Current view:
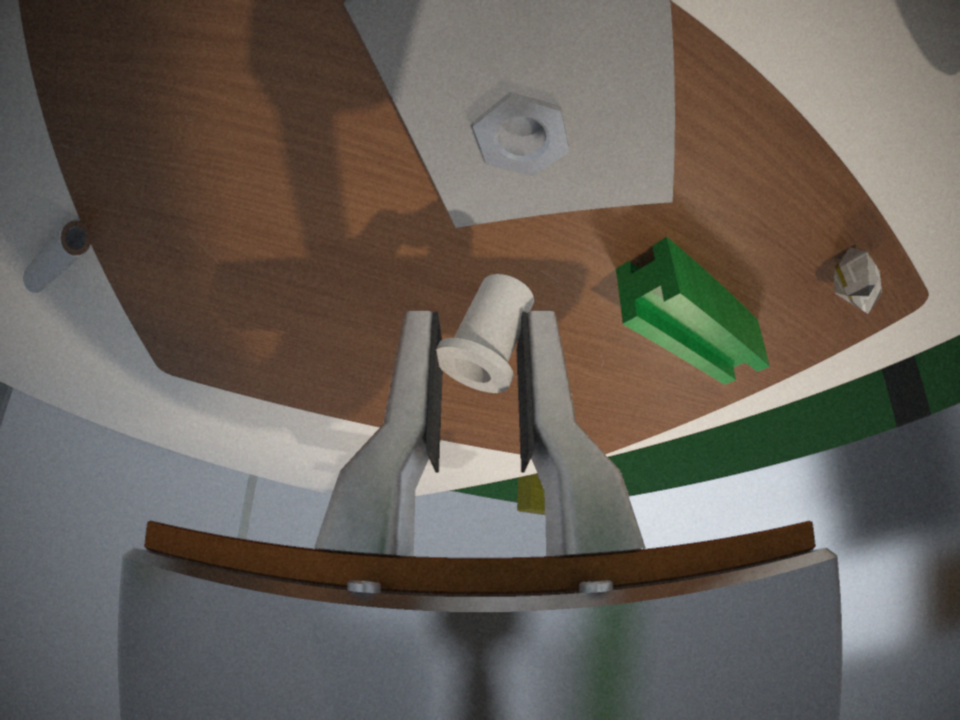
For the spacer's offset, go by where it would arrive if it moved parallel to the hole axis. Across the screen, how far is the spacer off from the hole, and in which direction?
2.4 mm to the left

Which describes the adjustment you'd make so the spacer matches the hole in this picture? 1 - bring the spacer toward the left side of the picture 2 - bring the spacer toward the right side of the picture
2

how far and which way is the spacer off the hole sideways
2.4 mm left

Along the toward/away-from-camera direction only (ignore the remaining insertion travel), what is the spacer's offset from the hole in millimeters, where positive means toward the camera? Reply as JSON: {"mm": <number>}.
{"mm": -12.6}

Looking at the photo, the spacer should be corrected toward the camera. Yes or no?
Yes

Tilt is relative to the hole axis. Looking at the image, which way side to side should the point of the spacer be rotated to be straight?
Left
